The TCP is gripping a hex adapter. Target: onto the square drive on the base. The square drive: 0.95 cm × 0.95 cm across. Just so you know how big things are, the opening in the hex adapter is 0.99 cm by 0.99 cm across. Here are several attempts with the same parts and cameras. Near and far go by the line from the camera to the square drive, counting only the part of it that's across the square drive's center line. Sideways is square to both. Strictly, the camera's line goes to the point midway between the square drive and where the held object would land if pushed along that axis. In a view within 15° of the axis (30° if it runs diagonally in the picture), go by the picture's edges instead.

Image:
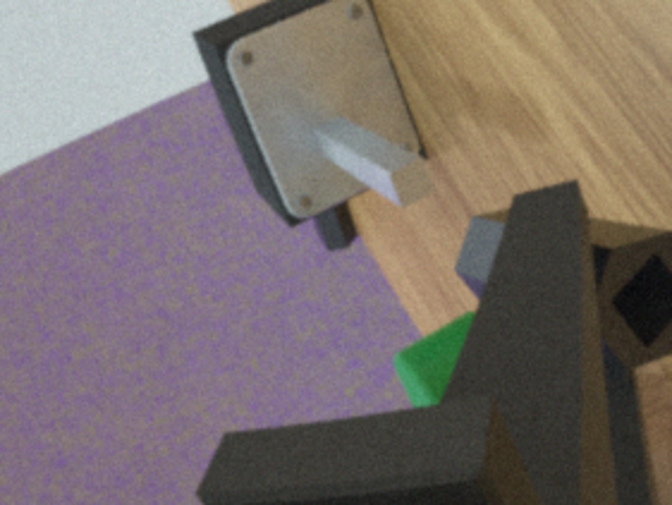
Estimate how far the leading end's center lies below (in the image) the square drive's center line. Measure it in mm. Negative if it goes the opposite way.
3.8

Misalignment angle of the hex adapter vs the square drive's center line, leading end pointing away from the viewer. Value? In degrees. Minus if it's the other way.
8

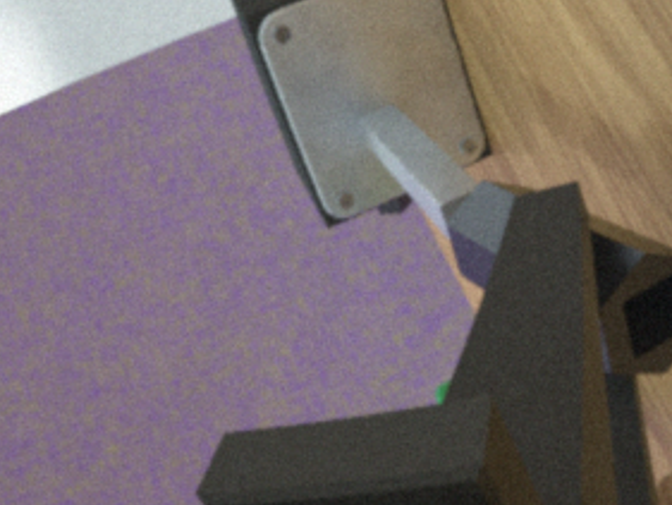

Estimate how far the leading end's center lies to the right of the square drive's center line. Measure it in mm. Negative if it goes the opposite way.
1.6

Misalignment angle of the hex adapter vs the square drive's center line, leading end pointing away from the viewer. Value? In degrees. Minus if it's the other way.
1

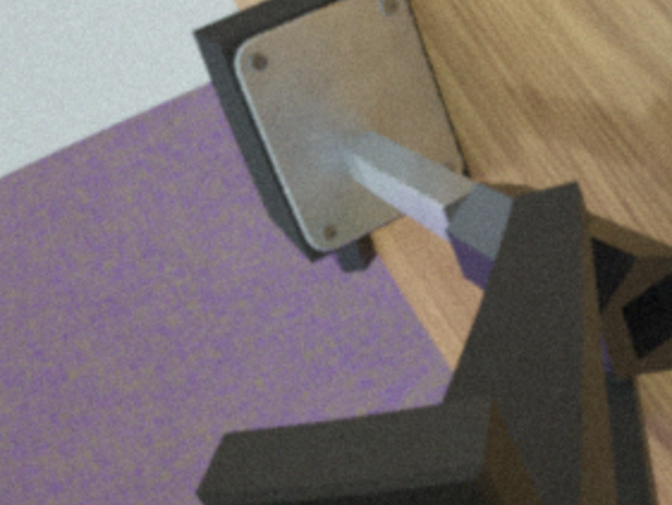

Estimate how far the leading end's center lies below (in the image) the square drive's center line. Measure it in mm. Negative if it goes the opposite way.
0.0

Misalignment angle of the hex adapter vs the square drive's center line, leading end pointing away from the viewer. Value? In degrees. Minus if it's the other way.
0

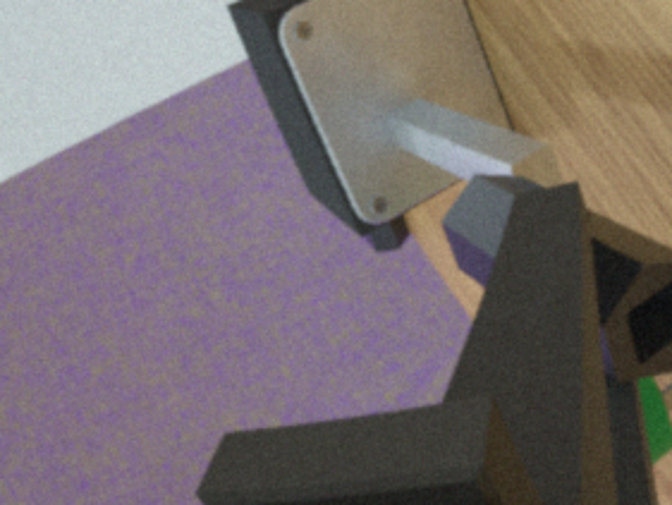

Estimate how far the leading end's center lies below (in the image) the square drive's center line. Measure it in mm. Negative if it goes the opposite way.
11.2

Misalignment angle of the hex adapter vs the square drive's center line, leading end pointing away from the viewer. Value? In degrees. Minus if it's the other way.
-3

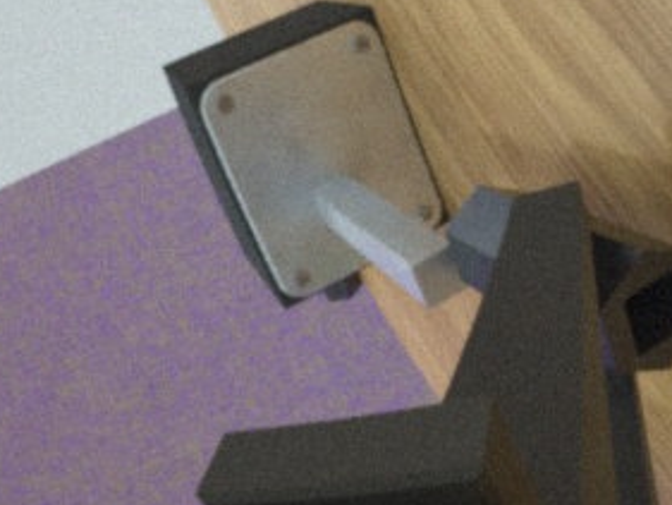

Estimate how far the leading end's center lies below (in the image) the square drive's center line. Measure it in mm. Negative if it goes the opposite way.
-11.4

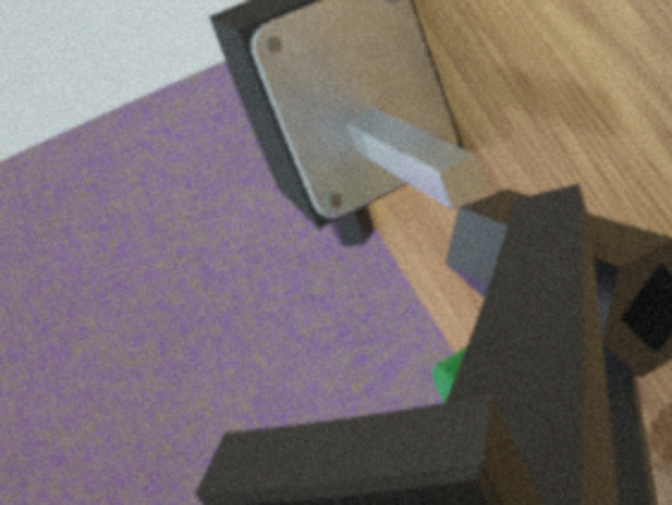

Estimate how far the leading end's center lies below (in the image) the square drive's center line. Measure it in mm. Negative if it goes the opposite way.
7.5

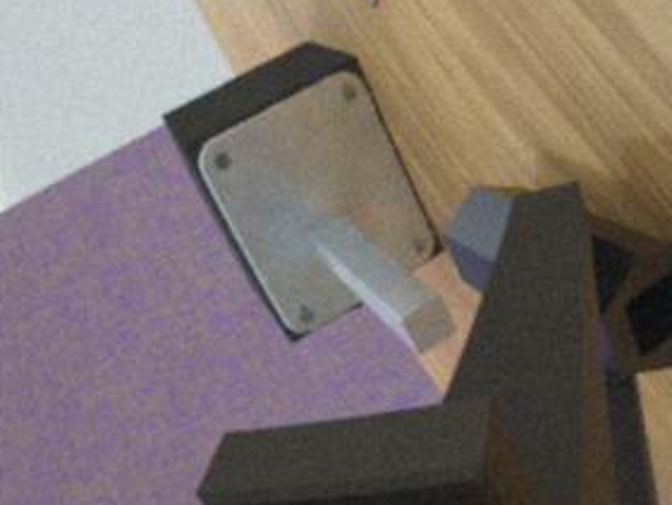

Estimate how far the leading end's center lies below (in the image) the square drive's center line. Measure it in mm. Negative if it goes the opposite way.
-21.0

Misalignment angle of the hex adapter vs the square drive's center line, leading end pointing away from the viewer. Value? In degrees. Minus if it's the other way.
0

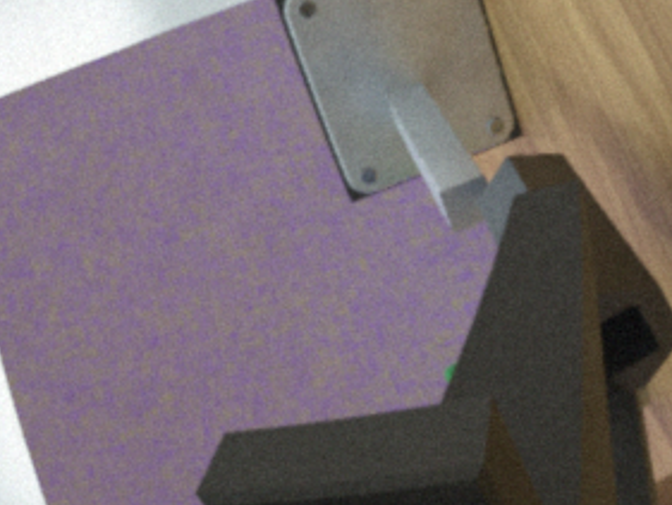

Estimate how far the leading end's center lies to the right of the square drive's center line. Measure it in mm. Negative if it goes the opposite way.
9.5

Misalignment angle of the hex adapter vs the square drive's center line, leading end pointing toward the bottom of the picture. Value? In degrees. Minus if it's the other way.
-1
